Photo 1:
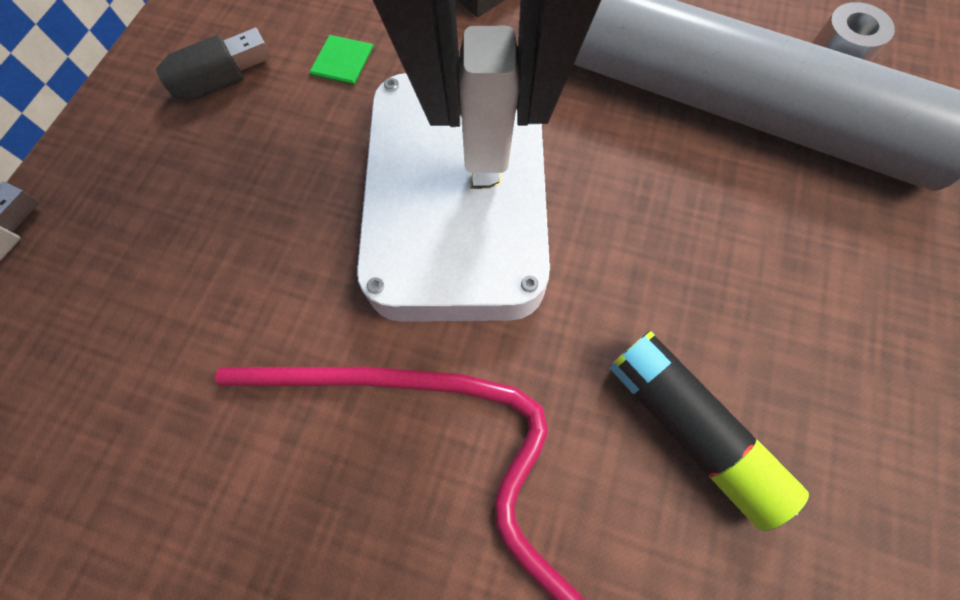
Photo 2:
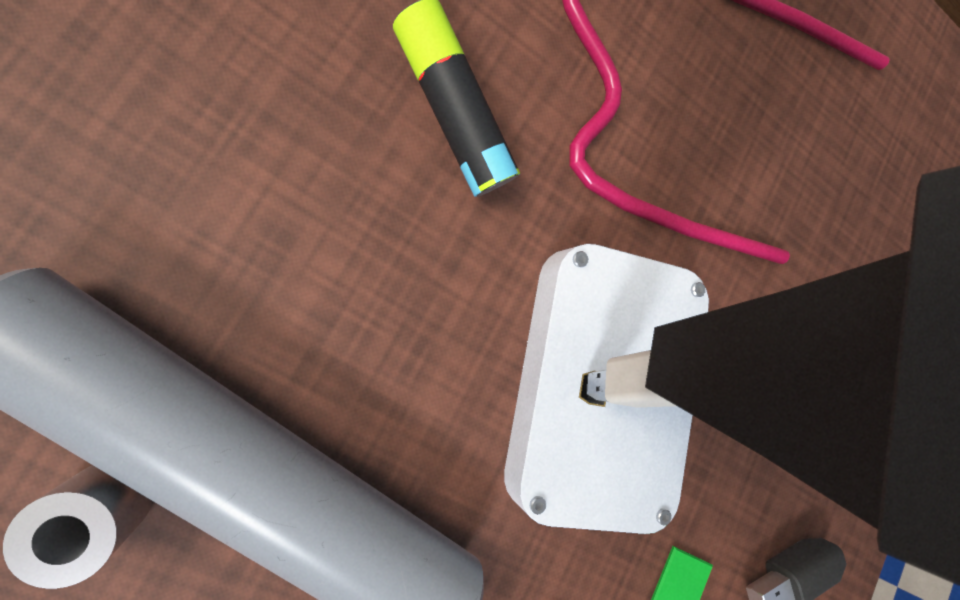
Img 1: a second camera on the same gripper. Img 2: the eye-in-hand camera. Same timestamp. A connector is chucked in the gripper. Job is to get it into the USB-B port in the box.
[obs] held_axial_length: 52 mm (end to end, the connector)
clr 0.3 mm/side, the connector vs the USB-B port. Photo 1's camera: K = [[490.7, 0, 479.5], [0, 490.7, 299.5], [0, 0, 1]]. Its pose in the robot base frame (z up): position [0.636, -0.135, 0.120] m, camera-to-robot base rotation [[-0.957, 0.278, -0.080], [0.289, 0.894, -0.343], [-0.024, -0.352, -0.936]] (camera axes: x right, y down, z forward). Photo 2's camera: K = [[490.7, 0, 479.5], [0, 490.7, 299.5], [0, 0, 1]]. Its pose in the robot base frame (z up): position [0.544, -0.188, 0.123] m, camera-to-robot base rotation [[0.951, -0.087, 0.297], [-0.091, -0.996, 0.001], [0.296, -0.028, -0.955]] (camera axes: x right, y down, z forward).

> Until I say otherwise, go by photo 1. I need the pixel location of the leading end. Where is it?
(485, 172)
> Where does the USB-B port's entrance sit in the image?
(485, 174)
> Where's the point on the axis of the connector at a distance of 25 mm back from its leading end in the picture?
(487, 127)
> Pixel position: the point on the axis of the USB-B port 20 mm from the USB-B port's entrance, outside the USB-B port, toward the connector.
(484, 126)
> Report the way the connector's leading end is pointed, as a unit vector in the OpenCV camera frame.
[0.00, 0.16, 0.99]
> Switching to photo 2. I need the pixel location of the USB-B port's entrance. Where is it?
(594, 388)
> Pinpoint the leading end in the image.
(599, 385)
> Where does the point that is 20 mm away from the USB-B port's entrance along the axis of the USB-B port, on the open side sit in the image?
(637, 399)
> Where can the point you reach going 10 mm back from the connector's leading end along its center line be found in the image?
(619, 383)
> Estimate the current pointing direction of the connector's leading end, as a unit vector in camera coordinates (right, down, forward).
[-0.30, 0.22, 0.93]
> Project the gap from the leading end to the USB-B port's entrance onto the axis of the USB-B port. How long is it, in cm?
0.23 cm
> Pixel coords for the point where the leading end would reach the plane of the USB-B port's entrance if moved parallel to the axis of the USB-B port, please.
(594, 384)
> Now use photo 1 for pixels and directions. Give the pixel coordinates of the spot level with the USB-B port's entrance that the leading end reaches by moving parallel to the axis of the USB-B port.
(485, 177)
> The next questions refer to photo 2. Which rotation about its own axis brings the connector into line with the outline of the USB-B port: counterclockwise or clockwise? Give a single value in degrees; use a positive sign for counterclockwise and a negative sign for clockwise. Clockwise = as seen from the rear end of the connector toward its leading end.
0
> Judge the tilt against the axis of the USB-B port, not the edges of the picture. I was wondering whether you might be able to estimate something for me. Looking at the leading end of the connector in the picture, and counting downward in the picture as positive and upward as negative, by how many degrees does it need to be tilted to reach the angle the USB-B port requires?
-11°
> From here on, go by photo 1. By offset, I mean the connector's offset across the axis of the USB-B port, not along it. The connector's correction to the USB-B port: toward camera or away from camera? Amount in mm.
Away from camera, 1.0 mm.
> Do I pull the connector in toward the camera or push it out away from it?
Push it out away from the camera, 1.0 mm.
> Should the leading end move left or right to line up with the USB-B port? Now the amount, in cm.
0.00 cm
